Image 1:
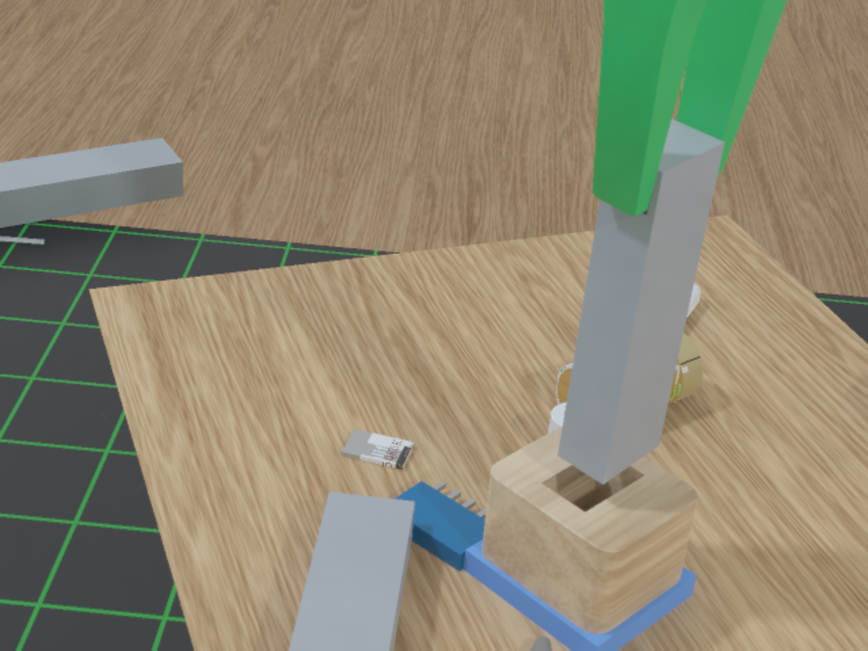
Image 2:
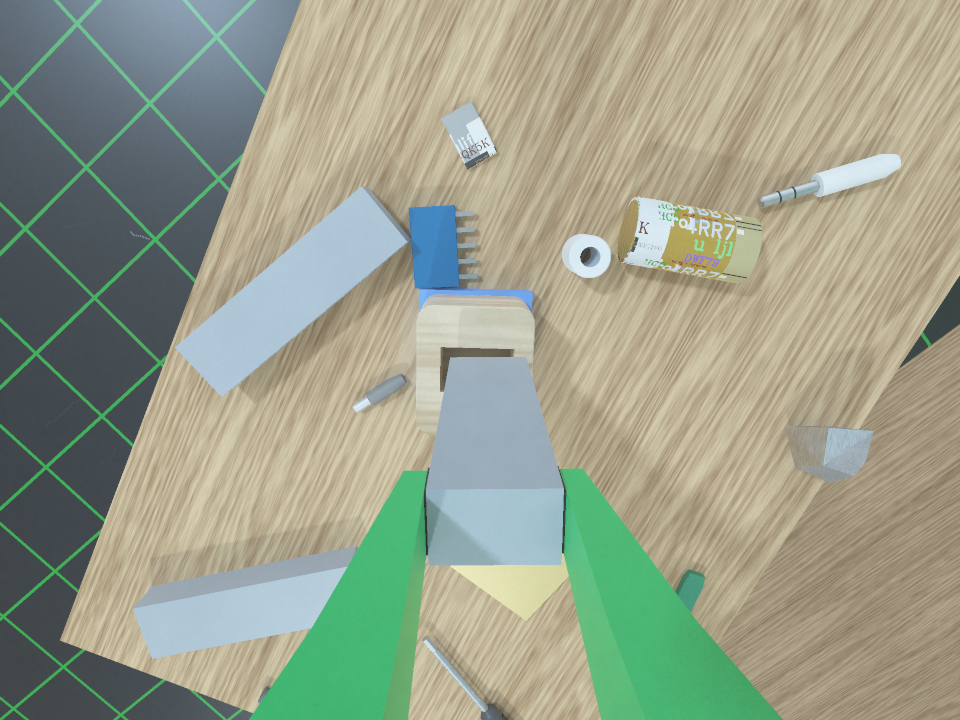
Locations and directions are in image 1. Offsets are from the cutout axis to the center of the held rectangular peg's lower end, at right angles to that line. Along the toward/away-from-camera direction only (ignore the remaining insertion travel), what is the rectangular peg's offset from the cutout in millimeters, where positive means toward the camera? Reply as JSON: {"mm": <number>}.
{"mm": -3.6}

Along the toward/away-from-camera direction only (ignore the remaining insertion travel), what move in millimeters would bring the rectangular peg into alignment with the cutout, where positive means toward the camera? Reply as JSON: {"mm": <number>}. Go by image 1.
{"mm": 3.6}

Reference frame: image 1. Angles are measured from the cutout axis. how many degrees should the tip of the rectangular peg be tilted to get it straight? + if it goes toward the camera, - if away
+2°

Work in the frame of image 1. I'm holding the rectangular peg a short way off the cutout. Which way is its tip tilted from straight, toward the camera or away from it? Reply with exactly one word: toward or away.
away

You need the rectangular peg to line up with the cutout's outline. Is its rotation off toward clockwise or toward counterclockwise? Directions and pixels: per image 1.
It's off toward counterclockwise.

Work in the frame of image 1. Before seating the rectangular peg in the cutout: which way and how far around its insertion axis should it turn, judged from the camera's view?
clockwise 2°

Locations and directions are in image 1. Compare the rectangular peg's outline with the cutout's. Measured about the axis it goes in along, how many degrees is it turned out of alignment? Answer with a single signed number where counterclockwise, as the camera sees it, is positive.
+2 degrees

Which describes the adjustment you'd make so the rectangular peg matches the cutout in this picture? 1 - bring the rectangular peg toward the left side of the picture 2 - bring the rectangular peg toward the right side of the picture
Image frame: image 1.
1
